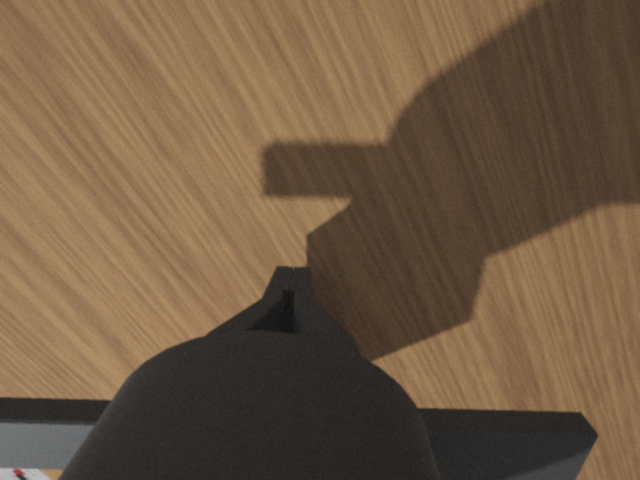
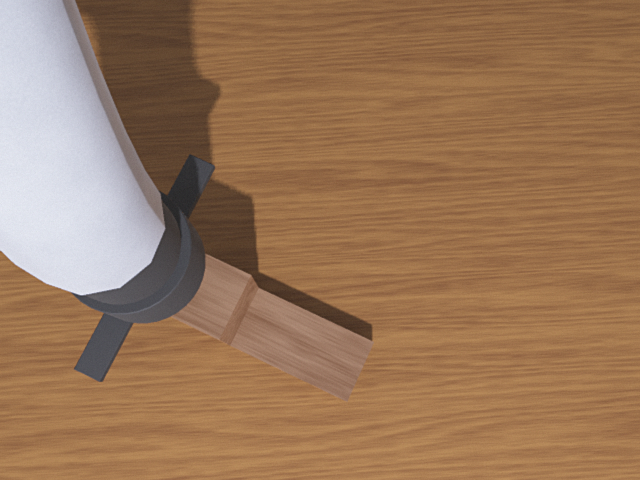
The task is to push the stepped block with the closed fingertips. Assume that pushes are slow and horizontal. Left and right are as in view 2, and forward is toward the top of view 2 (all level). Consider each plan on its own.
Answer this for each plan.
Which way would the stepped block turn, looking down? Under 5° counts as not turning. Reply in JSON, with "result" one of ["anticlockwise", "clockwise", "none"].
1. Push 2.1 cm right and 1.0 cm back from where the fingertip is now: {"result": "none"}
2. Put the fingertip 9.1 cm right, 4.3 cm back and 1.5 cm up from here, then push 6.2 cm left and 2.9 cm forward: {"result": "none"}
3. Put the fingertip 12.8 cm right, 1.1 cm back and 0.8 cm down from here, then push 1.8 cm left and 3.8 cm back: {"result": "clockwise"}
